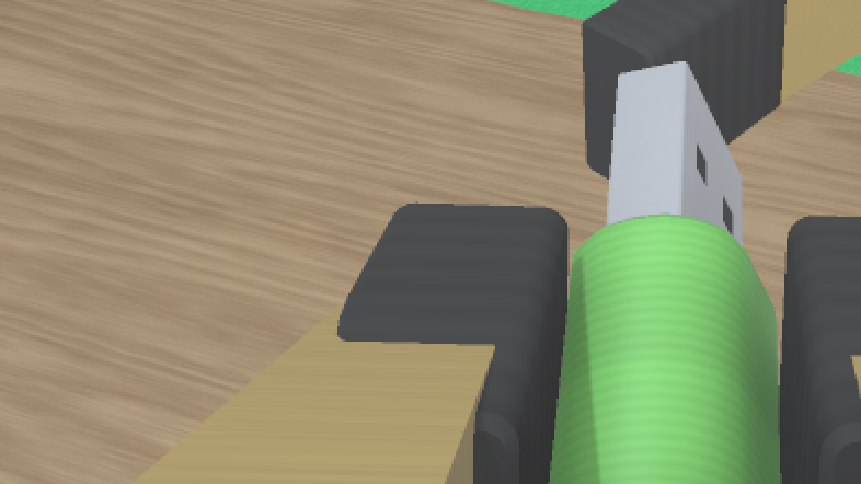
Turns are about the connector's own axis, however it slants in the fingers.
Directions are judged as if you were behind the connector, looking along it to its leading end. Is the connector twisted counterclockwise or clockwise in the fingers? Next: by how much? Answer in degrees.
20° counterclockwise
